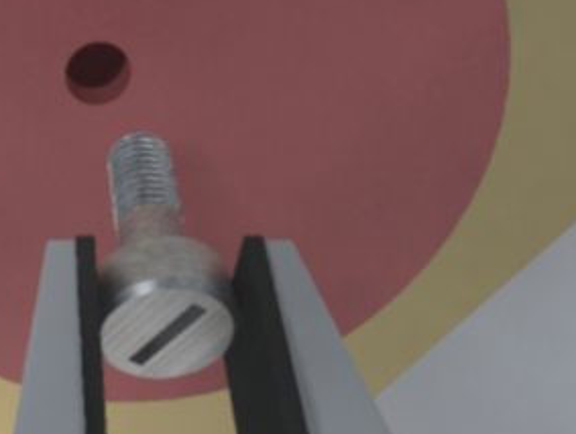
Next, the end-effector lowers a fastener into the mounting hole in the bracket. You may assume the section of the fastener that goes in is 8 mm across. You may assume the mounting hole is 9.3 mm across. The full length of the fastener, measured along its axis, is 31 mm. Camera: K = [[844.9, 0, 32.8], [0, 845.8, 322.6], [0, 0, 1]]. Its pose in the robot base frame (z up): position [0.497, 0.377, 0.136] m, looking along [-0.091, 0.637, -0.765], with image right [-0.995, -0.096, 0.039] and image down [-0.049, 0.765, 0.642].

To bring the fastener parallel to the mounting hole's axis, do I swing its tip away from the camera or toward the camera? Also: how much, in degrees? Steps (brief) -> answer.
Tip at (138, 157)
30 mm back along its center line: (165, 331)
If it were straight, that would be at (178, 304)
The difference has a component of 24.4 px away from the camera
At about 7.41 px/mm, that's 24.4 / 7.41 = 3.3 mm
Its tail end leans asin(3.3 / 30) = 6° that way, so its tip points toward the camera
Answer: 6° away
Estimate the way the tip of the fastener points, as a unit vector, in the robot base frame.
[-0.02, -0.13, -0.99]
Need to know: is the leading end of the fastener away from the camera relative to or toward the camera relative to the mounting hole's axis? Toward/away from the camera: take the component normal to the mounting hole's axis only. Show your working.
Tip at (138, 157), mounting hole at (97, 74)
Gap along the axis ≈ 16.1 mm
Pushed straight in, it lands at (123, 101)
Its miss has a component of 33.1 px away from the camera
Scale that way ≈ 6.62 px/mm
Offset = 33.1 / 6.62 = 5.0 mm
Answer: Away
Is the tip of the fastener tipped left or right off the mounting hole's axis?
Right
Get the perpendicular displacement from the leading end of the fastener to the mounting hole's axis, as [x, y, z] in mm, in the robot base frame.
[4.2, -3.7, 0.0]
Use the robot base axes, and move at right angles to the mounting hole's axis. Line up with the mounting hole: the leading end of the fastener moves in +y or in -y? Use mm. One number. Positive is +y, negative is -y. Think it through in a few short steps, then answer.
Move right ≈ -2.5 mm, along [-0.93, -0.38, 0.00]
Move away from the camera ≈ -5.0 mm, along [-0.38, 0.93, 0.00]
y: -2.5 × -0.38 + -5.0 × 0.93 = -3.7 mm
Answer: -3.7
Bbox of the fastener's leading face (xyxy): [108, 131, 168, 181]
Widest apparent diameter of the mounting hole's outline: 68 px
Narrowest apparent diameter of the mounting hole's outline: 62 px
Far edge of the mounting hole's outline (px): (105, 104)
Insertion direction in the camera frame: [-0.04, -0.64, 0.77]
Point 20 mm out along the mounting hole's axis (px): (114, 143)
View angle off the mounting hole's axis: 24°
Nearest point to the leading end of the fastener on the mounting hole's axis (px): (110, 128)
